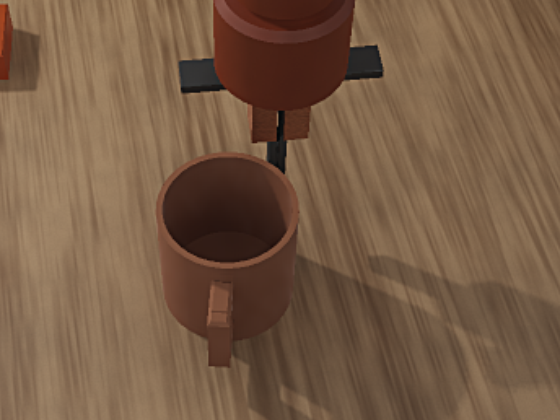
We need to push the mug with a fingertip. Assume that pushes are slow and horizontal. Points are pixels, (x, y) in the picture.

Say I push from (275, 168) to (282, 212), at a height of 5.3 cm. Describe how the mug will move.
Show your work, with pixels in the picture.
In the picture, it goes mostly down.
The center of mass is at (227, 262). Projected to the push's height, it's at (226, 243).
The push's line passes right of the center of mass.
Pushing down, right of the center of mass, turns it clockwise.
Answer: It slides, and turns clockwise by about 15° (seen from above).
